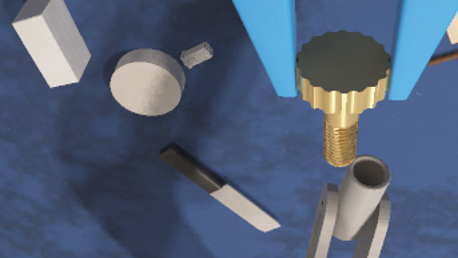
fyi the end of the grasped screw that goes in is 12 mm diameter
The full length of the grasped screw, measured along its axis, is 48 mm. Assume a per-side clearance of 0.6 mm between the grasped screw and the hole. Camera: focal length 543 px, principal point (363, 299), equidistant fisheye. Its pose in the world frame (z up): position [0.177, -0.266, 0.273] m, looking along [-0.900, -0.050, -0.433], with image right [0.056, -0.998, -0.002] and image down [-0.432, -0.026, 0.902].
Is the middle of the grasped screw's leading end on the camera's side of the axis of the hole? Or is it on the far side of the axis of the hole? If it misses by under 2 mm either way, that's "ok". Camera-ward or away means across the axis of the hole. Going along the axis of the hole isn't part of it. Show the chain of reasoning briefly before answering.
Tip at (339, 154), hole at (369, 171)
Gap along the axis ≈ 8.7 mm
Pushed straight in, it lands at (334, 168)
Its miss has a component of 11.2 px towards the camera
Scale that way ≈ 1.95 px/mm
Offset = 11.2 / 1.95 = 5.7 mm
=> Camera's side
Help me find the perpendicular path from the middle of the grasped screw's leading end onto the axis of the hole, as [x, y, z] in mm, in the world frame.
[-3.0, -13.7, -1.8]
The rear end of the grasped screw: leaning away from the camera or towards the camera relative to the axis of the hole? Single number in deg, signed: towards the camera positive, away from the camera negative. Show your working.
Tip at (339, 154)
30 mm back along its center line: (341, 100)
If it were straight, that would be at (361, 99)
The difference has a component of 6.8 px towards the camera
At about 2.05 px/mm, that's 6.8 / 2.05 = 3.3 mm
Its rear end leans asin(3.3 / 30) = 6° that way, so its tip points away from the camera
=> +6
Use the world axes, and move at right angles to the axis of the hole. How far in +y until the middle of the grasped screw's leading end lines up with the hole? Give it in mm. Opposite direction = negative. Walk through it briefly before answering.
Move right ≈ 12.9 mm, along [-0.21, -0.93, 0.29]
Move away from the camera ≈ 5.8 mm, along [-0.05, -0.29, -0.96]
y: 12.9 × -0.93 + 5.8 × -0.29 = -13.7 mm
=> -13.7
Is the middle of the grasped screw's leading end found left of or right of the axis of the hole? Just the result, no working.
Left
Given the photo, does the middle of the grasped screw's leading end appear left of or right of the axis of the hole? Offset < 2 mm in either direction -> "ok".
Left
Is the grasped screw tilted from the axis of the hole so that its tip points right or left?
Right
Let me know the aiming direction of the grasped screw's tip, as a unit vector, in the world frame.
[-1.00, 0.00, -0.06]
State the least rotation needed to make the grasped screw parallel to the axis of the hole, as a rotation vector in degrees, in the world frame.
[1, 3, -12]
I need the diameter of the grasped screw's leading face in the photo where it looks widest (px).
31 px
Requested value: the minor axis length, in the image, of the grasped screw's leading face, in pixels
24 px
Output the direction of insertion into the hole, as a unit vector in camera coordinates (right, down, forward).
[-0.27, 0.40, 0.87]
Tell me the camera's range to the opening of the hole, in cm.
21.4 cm
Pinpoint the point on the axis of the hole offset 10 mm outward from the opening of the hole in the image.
(377, 155)
